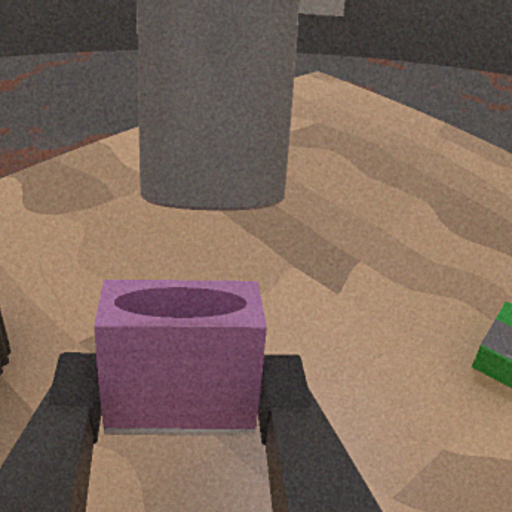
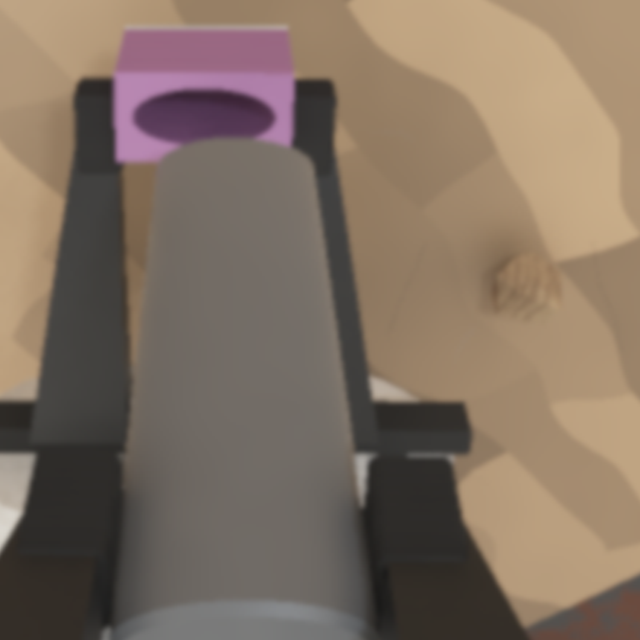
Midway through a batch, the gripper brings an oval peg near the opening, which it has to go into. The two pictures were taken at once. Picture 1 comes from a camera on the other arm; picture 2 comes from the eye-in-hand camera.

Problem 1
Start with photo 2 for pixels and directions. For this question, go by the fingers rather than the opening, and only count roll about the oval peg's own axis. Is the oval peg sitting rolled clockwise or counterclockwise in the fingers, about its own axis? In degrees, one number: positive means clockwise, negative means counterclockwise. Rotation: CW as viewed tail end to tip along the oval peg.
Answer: 0

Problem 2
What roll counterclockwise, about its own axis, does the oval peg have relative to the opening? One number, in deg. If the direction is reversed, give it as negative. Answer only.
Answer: 0

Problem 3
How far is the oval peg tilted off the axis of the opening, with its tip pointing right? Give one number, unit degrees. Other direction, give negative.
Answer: 0
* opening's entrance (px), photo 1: (180, 302)
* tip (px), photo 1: (212, 200)
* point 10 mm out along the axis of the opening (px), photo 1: (181, 248)
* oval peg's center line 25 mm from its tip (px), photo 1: (217, 37)
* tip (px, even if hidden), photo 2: (235, 166)
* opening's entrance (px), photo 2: (203, 117)
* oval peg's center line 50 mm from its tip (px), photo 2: (238, 360)
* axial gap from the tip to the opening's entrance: 18.2 mm
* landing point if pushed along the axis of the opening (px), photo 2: (234, 117)
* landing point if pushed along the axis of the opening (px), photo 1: (208, 302)
